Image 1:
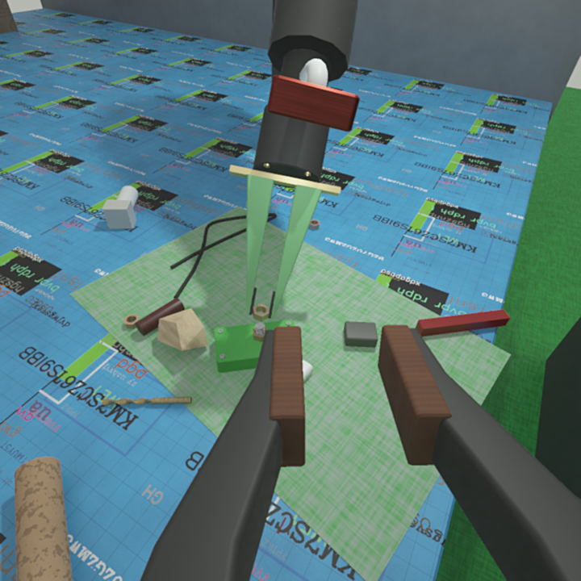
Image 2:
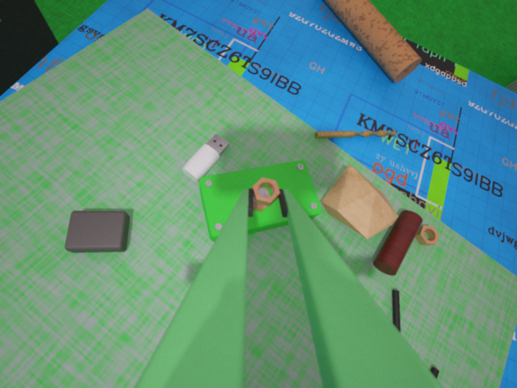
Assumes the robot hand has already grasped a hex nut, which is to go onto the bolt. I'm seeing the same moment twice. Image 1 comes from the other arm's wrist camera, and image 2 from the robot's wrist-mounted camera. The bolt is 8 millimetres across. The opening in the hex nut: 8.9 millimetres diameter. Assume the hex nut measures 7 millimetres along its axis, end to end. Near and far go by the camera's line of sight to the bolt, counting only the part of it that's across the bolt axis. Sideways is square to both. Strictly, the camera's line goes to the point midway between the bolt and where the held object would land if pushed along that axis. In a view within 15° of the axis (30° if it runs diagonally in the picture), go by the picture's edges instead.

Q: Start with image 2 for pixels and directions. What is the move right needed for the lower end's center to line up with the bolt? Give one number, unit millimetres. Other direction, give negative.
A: -2

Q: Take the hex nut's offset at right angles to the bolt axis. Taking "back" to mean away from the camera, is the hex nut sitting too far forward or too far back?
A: too far forward

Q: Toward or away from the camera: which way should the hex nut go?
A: Away from the camera
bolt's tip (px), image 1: (260, 325)
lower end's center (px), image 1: (260, 315)
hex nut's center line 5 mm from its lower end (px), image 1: (260, 311)
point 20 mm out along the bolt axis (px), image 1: (259, 309)
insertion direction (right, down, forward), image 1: [-0.04, 0.73, 0.69]
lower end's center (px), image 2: (265, 194)
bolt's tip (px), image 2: (262, 193)
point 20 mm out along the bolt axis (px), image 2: (269, 179)
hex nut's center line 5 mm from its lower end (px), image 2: (266, 191)
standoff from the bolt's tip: 9 mm
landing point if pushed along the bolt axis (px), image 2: (262, 199)
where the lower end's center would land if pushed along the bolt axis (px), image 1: (260, 322)

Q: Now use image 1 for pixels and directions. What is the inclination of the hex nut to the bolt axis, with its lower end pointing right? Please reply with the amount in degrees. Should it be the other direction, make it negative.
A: -8
